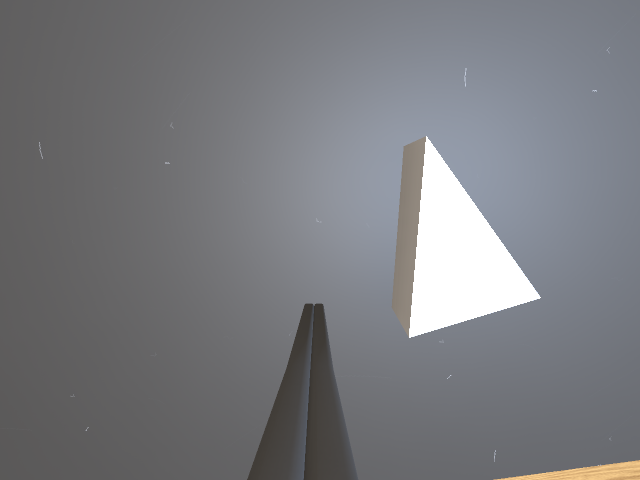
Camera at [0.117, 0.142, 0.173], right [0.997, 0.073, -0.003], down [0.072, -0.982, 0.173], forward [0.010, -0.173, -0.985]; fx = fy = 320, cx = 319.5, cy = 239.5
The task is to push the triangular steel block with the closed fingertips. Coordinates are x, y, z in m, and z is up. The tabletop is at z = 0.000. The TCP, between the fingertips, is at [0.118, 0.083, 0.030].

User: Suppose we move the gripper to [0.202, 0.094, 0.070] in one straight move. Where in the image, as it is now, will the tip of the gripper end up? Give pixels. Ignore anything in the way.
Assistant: [557, 342]

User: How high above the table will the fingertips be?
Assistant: 0.070 m

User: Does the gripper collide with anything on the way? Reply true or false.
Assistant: false
